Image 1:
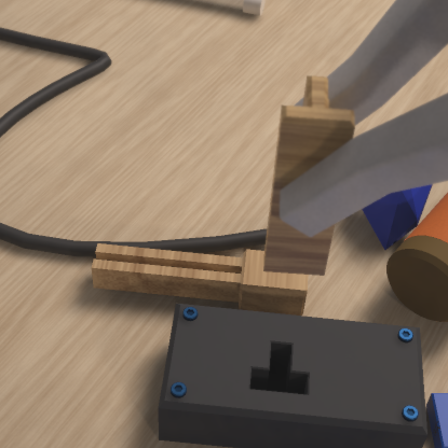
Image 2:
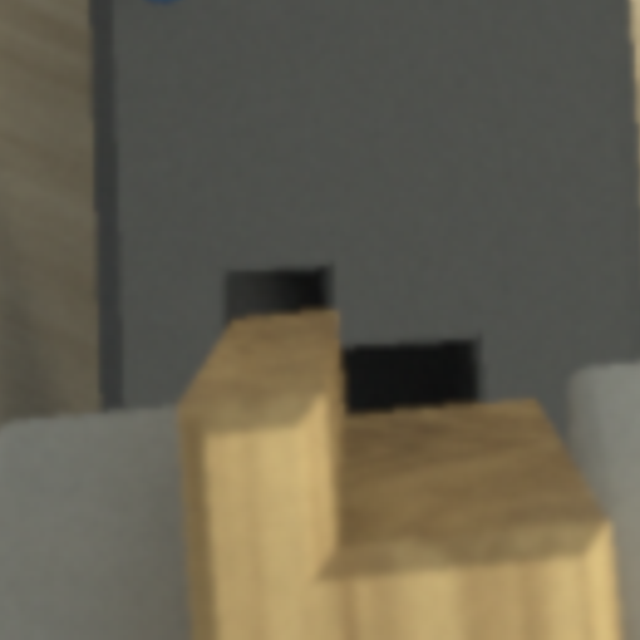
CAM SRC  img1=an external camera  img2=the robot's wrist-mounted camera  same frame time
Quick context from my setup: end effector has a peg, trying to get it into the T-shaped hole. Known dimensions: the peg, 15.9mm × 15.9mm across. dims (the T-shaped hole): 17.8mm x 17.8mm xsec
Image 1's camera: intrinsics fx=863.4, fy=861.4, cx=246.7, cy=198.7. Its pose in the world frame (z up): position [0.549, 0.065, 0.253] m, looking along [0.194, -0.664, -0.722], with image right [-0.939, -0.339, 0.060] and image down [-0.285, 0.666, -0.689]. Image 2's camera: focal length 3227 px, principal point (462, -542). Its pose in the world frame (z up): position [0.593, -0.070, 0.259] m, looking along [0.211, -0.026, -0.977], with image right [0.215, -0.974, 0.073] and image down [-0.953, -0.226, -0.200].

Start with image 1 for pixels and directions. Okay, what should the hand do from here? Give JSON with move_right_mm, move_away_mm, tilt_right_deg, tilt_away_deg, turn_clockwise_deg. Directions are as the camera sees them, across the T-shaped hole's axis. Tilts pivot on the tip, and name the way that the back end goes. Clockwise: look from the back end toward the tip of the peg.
{"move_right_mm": 1.2, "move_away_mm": 0.1, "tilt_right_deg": 0, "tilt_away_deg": 2, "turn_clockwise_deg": 2}
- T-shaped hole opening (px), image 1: (280, 366)
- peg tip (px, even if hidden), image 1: (293, 252)
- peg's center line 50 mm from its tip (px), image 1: (315, 116)
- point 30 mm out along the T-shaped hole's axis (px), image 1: (289, 309)
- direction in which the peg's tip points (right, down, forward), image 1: [-0.06, 0.66, 0.75]
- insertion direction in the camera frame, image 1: [-0.06, 0.69, 0.72]
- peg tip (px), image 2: (392, 456)
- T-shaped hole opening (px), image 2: (353, 394)
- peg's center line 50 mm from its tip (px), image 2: (402, 589)
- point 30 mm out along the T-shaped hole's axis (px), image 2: (372, 435)
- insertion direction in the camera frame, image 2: [-0.07, 0.20, 0.98]
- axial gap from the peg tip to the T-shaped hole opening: 55.8 mm
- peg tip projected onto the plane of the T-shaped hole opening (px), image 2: (351, 376)
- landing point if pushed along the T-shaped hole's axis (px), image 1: (276, 366)

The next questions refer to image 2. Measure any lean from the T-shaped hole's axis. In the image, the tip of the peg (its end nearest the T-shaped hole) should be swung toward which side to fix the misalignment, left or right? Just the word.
left

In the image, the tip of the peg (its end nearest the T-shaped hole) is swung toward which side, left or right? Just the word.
right
